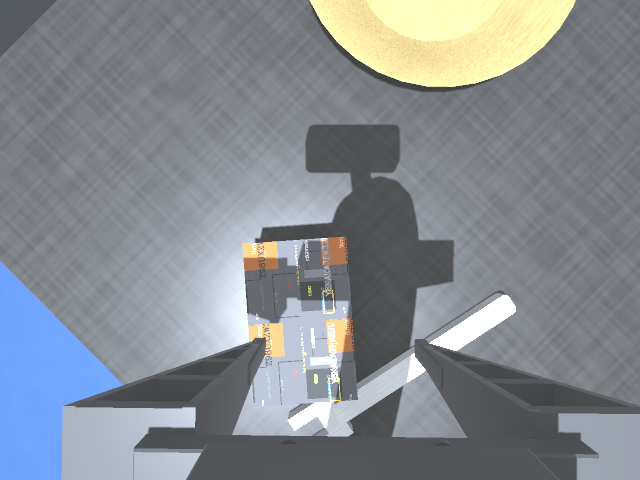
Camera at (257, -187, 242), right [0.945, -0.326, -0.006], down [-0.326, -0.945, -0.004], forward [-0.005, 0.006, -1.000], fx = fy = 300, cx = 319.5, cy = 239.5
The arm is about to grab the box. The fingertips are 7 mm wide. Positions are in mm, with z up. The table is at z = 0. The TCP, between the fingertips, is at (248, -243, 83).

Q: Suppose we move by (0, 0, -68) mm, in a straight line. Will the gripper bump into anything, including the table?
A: Yes

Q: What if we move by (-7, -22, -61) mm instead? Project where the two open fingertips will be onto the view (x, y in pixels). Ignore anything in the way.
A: (281, 348) and (388, 349)

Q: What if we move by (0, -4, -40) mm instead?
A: (279, 331) and (397, 332)

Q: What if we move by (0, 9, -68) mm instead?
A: (278, 303) and (382, 304)

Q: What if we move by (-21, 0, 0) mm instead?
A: (227, 359) and (375, 361)
